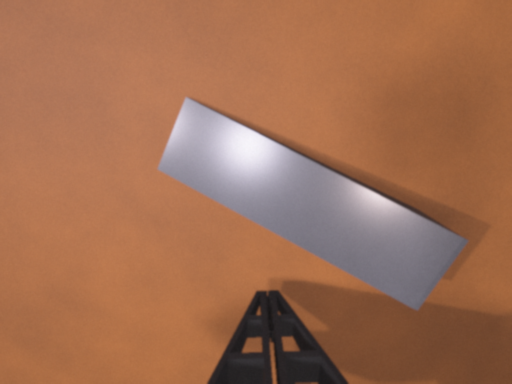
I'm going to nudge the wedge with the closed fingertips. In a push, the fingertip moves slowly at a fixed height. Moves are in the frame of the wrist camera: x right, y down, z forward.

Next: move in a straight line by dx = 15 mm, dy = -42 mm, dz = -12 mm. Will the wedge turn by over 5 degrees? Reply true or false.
true
